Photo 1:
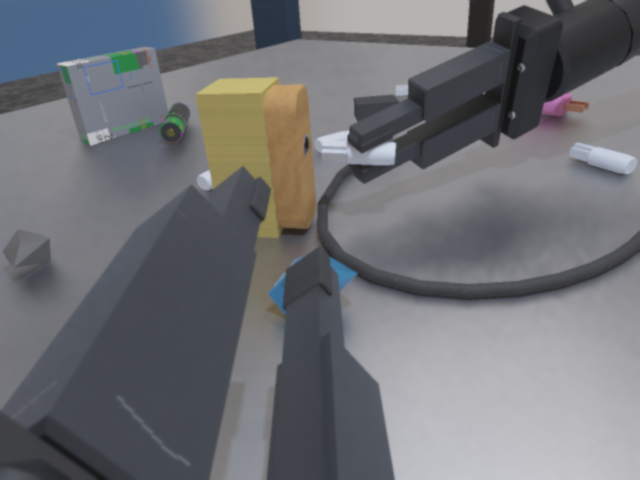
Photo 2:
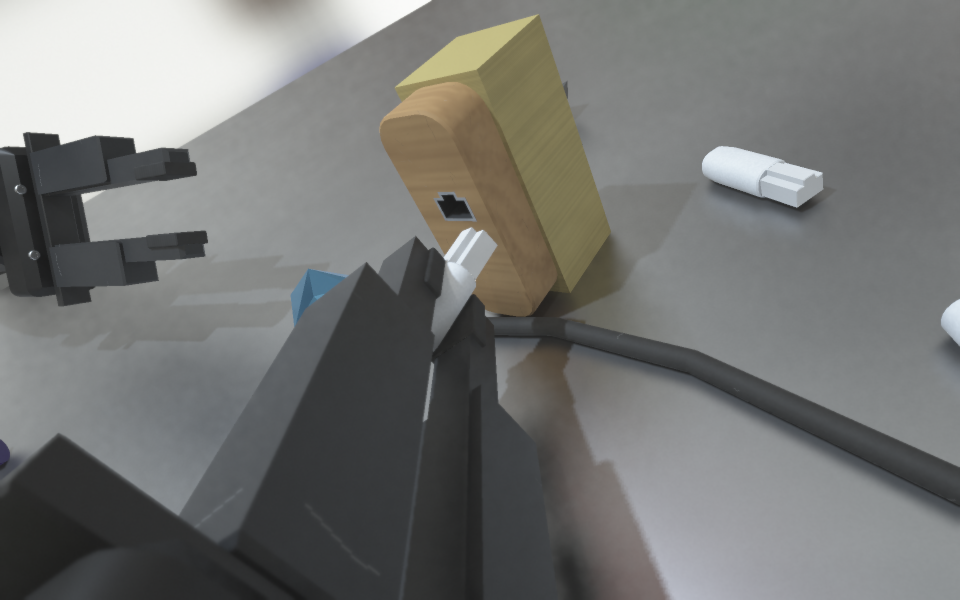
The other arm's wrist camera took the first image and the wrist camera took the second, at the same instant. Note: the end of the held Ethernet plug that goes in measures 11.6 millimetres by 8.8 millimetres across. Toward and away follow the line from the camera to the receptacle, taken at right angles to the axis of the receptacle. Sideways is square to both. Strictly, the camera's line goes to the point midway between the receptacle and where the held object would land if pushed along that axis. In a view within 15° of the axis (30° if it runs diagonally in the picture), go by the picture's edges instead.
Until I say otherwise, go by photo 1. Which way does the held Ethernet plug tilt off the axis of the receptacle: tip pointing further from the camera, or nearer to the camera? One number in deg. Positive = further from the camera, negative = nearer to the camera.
-5.0

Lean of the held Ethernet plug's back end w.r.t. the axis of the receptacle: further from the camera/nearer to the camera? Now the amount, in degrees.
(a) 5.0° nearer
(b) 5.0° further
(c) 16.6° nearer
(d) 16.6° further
b

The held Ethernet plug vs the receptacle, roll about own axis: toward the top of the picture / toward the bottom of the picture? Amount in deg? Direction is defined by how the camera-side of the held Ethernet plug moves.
down, 17.7°

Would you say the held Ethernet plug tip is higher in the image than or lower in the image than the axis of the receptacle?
lower

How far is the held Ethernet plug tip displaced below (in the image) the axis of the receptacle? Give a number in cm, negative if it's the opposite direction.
0.27

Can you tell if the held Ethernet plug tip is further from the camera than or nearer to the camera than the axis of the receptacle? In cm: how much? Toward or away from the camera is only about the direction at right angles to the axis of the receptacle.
further, 1.32 cm

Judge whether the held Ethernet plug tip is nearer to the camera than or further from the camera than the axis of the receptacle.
further

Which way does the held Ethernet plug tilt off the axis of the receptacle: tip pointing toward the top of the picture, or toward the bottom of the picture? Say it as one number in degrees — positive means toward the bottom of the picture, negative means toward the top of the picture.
-2.2

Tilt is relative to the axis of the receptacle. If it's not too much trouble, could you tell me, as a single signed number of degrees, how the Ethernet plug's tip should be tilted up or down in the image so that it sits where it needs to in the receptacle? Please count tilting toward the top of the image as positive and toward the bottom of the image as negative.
-2.2°

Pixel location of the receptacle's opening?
(306, 145)

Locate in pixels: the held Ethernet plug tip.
(322, 150)

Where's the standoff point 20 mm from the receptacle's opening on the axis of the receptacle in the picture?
(340, 146)

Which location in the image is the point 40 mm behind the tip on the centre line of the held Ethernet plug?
(390, 153)

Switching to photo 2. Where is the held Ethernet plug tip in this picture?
(479, 241)

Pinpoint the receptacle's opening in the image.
(454, 209)

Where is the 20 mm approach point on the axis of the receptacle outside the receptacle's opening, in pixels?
(417, 249)

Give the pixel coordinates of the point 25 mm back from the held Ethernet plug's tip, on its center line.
(438, 301)

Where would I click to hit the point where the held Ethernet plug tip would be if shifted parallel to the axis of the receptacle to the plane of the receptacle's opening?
(490, 227)

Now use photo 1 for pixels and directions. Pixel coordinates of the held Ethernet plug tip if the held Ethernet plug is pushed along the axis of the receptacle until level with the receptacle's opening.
(311, 150)
